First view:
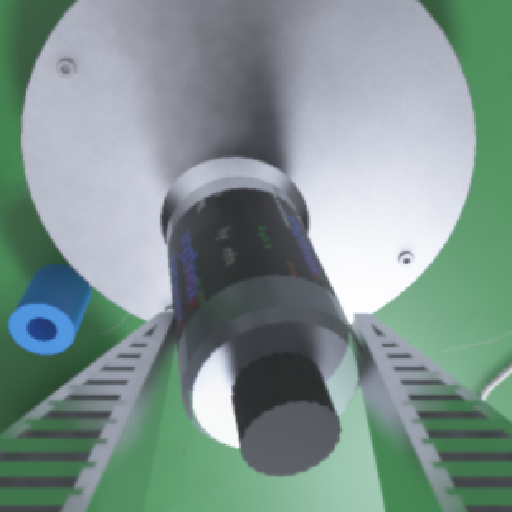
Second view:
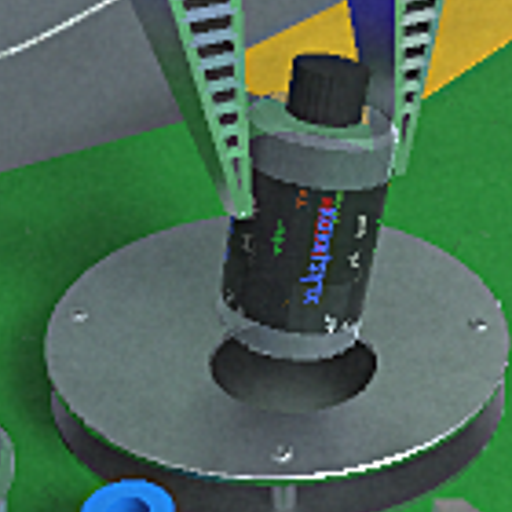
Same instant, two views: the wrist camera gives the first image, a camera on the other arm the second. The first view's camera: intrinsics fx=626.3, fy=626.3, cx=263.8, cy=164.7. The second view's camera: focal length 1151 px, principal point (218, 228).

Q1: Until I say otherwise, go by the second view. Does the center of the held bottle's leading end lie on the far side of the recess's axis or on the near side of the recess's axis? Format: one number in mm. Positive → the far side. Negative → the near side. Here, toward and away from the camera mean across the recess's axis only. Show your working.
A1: The second view: leading end at (286, 327), recess at (292, 360)
The first view: leading end at (233, 232), recess at (235, 224)
Let g be the gap along the axis, d the offset away from the second view's camera, and s the offset to the right in the second view
s ≈ -1.4 mm
In the second view it looks 8.3 mm out along the axis: 0.81 g + 0.59 d = 8.3
In the first view it looks 2.1 mm out along the axis: 0.52 g - 0.78 d + 0.34 s = 2.1
Solving: g = 8.5 mm, d = 2.4 mm
Final answer: 2.4
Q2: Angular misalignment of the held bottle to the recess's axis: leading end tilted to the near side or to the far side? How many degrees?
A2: Near side, 5 degrees
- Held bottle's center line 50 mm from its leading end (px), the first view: (269, 361)
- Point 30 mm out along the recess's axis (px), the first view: (229, 288)
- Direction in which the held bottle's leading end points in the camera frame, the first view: [-0.19, -0.42, 0.89]
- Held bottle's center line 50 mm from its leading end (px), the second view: (318, 144)
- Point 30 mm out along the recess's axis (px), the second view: (291, 259)
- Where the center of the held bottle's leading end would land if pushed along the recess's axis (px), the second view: (286, 354)
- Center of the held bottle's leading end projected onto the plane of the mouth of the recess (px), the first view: (234, 216)
